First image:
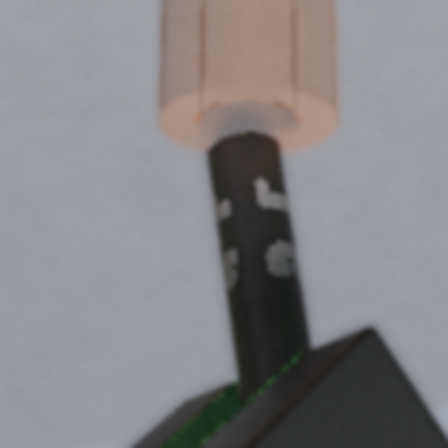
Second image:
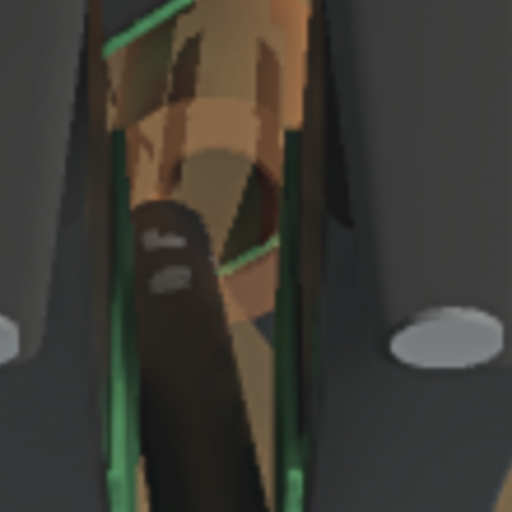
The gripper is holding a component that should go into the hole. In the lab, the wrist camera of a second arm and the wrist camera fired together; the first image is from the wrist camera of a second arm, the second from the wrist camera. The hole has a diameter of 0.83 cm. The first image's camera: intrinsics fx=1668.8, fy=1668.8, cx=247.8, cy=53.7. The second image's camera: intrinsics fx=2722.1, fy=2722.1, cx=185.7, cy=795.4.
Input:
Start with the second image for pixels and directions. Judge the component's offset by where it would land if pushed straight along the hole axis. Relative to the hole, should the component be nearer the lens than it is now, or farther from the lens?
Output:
Nearer

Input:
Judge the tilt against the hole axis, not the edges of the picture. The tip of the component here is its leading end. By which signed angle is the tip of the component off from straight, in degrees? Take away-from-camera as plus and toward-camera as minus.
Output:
-4°

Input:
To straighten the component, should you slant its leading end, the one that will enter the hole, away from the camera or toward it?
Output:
away

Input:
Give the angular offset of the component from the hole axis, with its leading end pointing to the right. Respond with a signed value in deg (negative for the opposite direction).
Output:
-8
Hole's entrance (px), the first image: (248, 123)
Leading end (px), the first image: (242, 146)
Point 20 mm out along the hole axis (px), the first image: (248, 349)
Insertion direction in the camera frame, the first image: [0.00, -0.91, 0.42]
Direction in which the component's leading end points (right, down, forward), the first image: [-0.14, -0.87, 0.47]
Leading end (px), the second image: (160, 243)
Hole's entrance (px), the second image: (215, 212)
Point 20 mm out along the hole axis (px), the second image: (205, 330)
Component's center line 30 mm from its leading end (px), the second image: (201, 469)
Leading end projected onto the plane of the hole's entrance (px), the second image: (160, 240)
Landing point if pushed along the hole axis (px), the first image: (242, 141)

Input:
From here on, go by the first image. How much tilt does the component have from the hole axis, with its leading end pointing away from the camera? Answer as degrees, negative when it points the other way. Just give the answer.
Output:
3

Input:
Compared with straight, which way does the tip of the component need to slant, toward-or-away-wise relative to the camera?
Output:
Toward the camera
